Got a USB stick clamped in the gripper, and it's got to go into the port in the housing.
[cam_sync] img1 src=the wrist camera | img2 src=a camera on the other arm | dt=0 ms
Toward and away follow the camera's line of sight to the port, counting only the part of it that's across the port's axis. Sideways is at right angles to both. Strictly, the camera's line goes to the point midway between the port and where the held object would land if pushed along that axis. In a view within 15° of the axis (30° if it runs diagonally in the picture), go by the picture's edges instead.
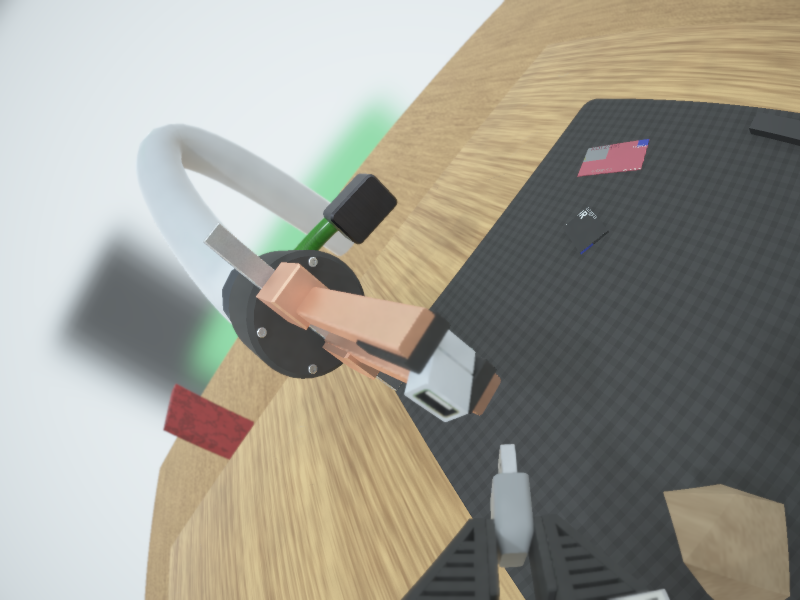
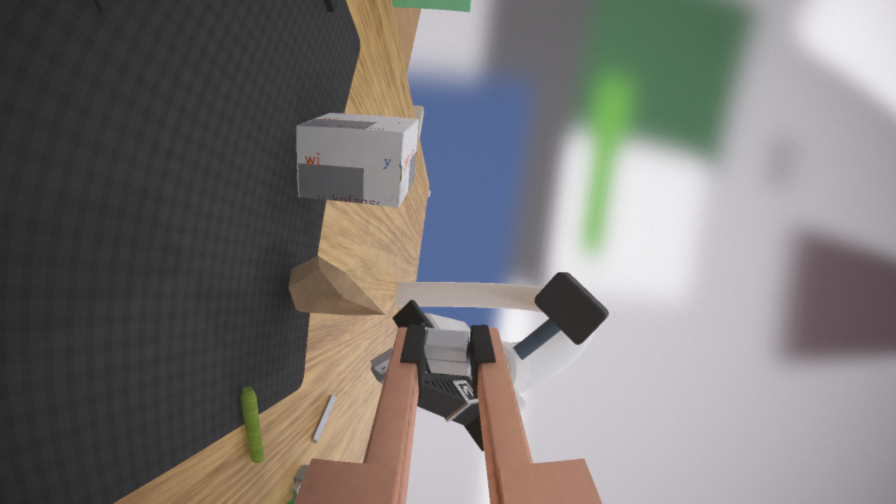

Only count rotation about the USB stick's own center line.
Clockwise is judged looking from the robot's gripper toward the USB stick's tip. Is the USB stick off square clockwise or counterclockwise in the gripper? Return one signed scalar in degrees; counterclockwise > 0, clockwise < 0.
0
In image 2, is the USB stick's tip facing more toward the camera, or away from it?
toward
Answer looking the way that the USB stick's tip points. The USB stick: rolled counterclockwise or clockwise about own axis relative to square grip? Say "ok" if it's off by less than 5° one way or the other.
ok
